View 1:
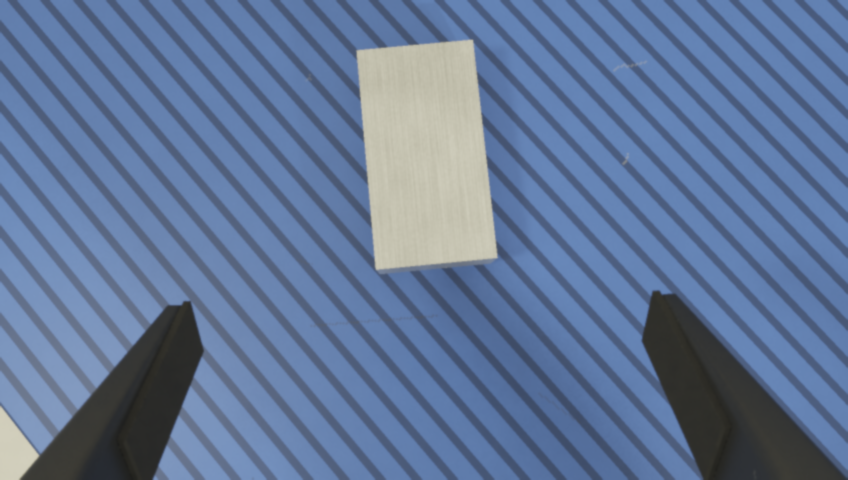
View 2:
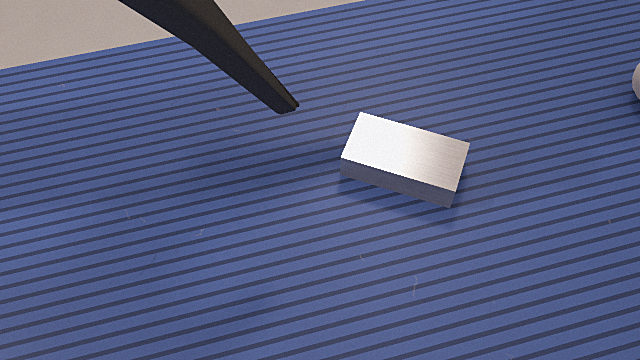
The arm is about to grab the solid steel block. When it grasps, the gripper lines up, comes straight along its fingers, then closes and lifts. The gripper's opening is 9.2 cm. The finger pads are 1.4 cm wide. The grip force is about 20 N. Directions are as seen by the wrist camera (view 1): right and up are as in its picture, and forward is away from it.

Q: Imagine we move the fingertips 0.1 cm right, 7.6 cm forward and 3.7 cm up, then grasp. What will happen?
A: It's held firmly, and lifts cleanly.

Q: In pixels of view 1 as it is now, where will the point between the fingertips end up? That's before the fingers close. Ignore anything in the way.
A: (426, 175)

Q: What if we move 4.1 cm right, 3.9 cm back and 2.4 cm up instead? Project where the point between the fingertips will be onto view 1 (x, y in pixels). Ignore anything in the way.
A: (705, 186)

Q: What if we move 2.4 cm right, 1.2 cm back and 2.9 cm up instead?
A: (551, 172)

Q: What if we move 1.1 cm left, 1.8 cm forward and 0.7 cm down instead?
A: (376, 339)

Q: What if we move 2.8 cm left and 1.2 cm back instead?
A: (274, 328)

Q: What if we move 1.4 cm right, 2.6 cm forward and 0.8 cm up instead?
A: (480, 273)

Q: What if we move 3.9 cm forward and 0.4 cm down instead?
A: (422, 317)

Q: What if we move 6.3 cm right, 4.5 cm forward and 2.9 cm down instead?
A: (653, 403)
